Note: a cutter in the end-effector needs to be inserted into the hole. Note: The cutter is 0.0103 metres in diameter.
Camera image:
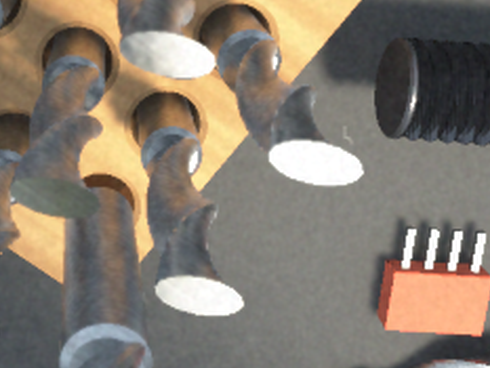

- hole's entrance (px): [100, 207]
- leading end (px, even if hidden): [98, 214]
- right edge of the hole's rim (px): [134, 208]
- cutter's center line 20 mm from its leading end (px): [102, 287]
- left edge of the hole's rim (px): [66, 206]
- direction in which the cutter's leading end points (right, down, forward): [0.00, -0.34, 0.94]
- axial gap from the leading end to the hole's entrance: 30.2 mm
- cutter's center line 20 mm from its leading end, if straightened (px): [96, 280]
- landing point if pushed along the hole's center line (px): [101, 146]
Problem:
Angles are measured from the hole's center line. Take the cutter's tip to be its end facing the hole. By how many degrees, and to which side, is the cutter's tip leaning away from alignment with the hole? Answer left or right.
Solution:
2 degrees, left
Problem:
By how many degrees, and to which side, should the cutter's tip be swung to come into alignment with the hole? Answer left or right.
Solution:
2 degrees, right
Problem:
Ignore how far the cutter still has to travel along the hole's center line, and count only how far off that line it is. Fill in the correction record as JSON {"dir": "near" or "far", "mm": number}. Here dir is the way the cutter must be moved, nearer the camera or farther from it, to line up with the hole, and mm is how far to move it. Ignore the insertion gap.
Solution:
{"dir": "far", "mm": 12.3}
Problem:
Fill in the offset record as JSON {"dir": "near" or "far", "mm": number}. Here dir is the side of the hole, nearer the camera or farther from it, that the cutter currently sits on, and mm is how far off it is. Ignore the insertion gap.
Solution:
{"dir": "near", "mm": 12.3}
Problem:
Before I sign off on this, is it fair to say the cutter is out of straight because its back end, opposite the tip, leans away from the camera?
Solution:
Yes
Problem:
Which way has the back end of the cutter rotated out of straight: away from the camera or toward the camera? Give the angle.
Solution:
Away from the camera, 3°
